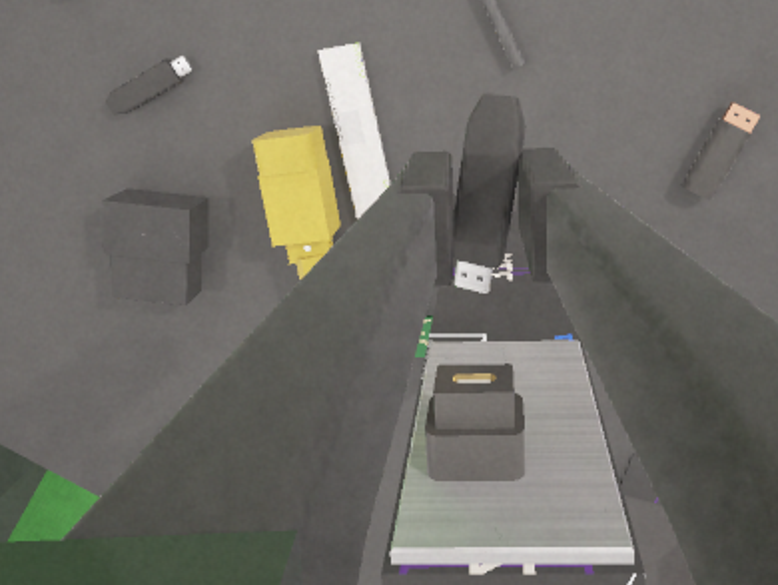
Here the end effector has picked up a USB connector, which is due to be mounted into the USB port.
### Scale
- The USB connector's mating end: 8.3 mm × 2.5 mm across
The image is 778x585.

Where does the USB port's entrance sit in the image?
(474, 378)
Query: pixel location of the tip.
(471, 288)
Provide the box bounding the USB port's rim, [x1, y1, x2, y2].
[453, 373, 495, 382]
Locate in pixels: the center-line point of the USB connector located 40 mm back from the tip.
(498, 114)
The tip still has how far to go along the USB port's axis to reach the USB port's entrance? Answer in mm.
11.9 mm
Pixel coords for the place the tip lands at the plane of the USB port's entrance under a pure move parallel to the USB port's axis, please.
(472, 336)
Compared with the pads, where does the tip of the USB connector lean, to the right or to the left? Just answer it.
left
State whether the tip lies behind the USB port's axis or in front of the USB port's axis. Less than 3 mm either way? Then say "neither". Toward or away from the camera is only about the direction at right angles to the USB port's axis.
behind
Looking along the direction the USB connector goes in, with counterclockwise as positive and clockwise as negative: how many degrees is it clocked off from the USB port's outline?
-13°
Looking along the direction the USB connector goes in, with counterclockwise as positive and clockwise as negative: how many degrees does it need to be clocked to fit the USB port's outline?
13°
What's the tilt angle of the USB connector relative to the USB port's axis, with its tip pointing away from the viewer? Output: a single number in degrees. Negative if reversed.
-1
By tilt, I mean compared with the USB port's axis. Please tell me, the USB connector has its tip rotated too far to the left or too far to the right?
Too far to the left.
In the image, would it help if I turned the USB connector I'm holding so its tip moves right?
Yes
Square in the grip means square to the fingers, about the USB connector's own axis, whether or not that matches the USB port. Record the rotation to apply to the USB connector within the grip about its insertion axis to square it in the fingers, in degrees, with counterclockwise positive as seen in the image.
+16°
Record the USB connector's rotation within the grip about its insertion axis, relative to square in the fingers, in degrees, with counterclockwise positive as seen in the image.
-16°
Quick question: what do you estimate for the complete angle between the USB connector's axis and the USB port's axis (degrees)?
10°
